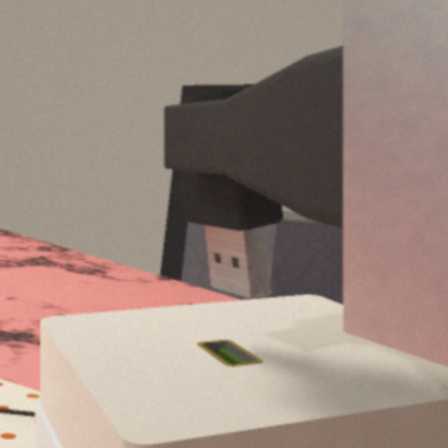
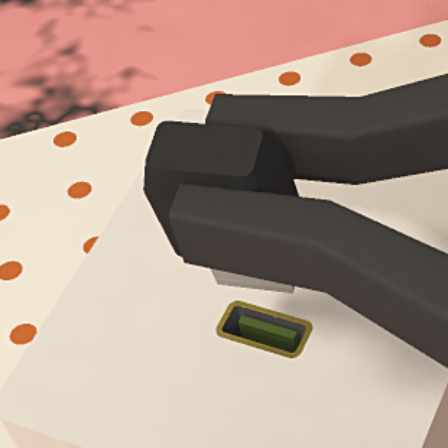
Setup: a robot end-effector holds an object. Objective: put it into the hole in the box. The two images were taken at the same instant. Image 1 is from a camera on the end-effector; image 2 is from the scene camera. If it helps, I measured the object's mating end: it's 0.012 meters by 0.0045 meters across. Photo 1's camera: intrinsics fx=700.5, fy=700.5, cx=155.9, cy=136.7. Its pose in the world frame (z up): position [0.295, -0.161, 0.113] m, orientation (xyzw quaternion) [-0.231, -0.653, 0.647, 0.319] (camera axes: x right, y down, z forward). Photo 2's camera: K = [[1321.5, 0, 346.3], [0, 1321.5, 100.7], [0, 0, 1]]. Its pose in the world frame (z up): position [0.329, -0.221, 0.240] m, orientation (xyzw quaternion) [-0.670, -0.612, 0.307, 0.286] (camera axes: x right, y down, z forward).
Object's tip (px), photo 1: (240, 289)
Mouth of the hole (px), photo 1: (228, 352)
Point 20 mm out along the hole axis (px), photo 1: (228, 236)
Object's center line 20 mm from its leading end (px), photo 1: (227, 176)
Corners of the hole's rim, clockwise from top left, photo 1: (200, 343), (226, 340), (259, 361), (230, 365)
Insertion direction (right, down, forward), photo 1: [0.00, 1.00, 0.00]
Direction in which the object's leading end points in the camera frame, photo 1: [0.11, 0.99, 0.05]
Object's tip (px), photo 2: (258, 276)
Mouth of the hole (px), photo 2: (264, 328)
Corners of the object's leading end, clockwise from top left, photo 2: (224, 258), (300, 267), (293, 294), (216, 285)
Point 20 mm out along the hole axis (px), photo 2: (242, 251)
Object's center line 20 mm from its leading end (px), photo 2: (228, 206)
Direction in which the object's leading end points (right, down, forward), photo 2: [0.15, 0.58, 0.80]
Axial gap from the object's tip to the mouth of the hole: 10.6 mm
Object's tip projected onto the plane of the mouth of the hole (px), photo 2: (269, 316)
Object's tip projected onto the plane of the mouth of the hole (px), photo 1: (240, 350)
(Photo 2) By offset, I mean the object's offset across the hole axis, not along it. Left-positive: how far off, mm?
-1.3 mm
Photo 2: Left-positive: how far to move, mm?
1.3 mm
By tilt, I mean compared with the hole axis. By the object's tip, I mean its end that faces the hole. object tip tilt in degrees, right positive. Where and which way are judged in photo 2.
4.1
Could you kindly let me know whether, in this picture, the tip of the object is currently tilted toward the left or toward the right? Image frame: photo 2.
The tip is tilted toward the right.
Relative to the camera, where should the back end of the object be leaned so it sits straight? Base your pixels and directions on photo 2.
Away from the camera
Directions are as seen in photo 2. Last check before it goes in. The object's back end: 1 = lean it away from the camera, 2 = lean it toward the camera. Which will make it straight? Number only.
1
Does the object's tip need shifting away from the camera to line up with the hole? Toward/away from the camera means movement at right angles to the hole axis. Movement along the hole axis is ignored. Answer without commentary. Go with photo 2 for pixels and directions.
No
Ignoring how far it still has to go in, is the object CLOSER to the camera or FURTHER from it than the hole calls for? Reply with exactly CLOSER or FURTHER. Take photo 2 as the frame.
FURTHER
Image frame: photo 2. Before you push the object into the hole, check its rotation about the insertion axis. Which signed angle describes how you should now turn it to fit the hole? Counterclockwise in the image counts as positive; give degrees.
-9.8°
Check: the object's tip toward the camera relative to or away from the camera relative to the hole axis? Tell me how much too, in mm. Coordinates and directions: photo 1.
1.2 mm away
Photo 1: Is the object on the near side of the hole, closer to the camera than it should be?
No
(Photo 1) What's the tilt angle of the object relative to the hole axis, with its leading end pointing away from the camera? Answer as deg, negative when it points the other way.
3.4
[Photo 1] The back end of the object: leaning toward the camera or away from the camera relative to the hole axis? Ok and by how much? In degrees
3.4 degrees toward
